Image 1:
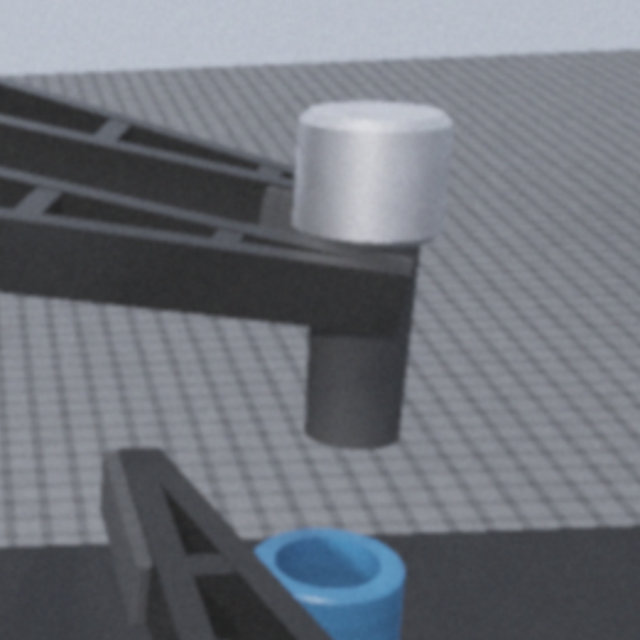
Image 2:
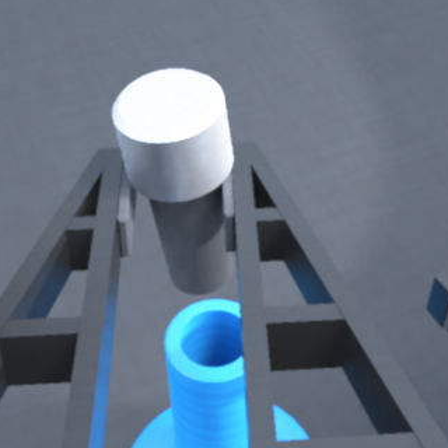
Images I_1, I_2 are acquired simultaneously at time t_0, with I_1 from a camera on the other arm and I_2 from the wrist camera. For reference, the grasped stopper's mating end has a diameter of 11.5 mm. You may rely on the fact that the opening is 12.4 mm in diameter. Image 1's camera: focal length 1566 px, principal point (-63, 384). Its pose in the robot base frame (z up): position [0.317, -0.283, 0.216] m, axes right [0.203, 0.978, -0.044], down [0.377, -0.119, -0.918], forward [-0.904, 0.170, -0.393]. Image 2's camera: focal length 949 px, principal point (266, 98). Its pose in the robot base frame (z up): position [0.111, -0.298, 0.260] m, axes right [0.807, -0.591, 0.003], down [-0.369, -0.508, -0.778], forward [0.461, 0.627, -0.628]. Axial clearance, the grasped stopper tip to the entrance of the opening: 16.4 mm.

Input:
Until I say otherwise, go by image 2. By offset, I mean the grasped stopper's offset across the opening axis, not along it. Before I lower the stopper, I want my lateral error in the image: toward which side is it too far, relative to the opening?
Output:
The left.
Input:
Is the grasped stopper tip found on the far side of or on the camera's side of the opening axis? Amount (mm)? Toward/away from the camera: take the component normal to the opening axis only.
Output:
1.7 mm to the far side
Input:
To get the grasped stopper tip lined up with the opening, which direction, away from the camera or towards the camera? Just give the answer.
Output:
towards
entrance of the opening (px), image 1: (327, 562)
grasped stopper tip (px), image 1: (351, 433)
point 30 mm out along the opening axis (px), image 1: (341, 327)
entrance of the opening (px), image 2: (214, 337)
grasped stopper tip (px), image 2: (201, 269)
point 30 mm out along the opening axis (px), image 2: (208, 219)
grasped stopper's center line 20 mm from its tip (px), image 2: (184, 184)
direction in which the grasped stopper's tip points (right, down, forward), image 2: [0.09, 0.77, 0.63]
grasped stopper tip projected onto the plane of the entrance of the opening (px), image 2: (205, 330)
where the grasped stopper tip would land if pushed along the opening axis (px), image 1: (343, 557)
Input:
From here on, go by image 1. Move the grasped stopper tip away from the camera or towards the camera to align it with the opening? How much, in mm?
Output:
1.5 mm towards
